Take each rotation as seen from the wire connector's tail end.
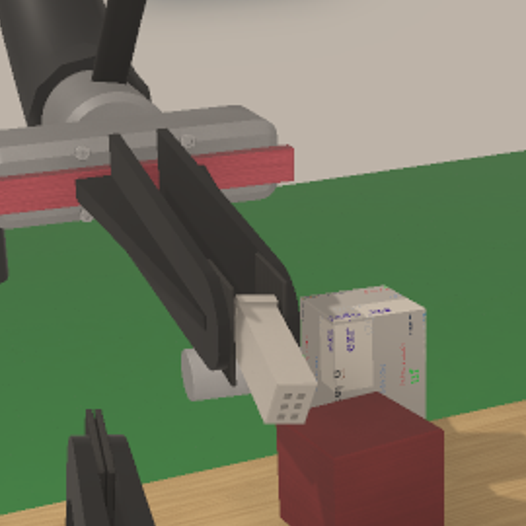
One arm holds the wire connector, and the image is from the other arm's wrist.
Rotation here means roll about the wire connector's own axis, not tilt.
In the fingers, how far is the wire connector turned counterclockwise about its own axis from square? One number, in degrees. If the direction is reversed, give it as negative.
8
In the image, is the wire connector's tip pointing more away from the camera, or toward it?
toward
